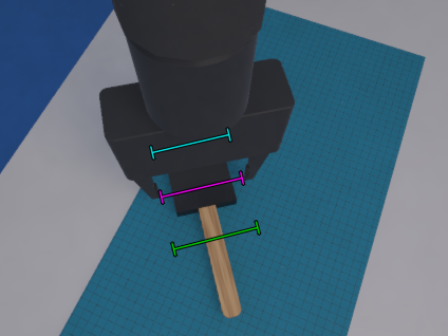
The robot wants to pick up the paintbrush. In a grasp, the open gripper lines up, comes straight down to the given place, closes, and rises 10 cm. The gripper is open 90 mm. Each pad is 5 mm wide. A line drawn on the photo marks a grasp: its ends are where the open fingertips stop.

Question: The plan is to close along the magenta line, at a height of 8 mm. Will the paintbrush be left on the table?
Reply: No.
